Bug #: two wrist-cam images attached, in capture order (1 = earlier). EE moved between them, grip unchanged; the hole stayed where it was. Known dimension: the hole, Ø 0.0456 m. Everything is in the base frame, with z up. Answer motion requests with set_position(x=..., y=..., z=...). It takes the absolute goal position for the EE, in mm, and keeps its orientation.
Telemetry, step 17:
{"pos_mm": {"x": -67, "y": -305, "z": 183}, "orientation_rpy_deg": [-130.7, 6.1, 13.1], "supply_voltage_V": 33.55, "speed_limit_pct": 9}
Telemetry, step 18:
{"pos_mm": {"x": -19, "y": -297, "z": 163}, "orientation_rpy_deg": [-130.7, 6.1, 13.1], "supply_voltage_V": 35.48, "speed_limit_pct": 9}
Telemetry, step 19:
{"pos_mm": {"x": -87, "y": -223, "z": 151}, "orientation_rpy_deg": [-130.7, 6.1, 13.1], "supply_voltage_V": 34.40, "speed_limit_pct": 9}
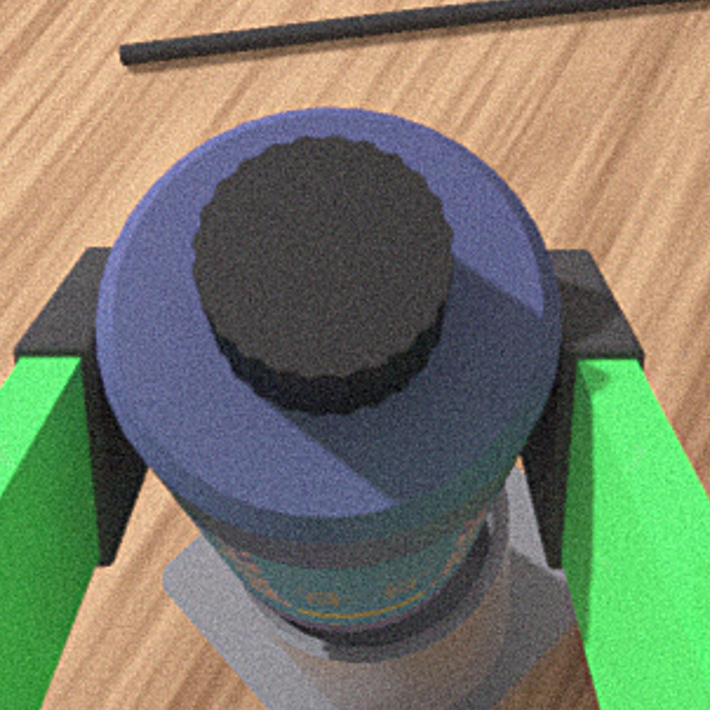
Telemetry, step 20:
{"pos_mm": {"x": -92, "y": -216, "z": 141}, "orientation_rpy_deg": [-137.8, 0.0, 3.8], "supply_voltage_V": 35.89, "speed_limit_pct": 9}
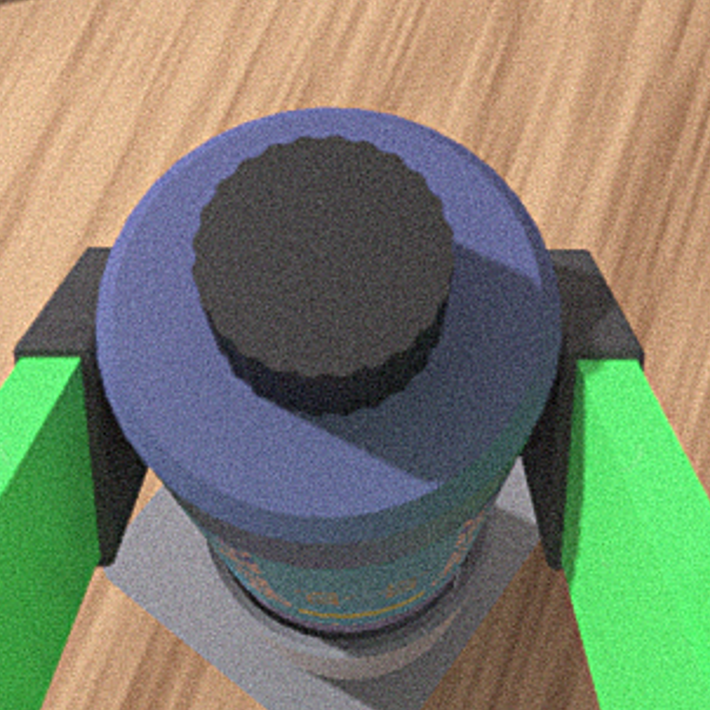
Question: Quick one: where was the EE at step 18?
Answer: {"x": -19, "y": -297, "z": 163}
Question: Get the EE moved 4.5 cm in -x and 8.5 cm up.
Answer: set_position(x=-137, y=-216, z=226)
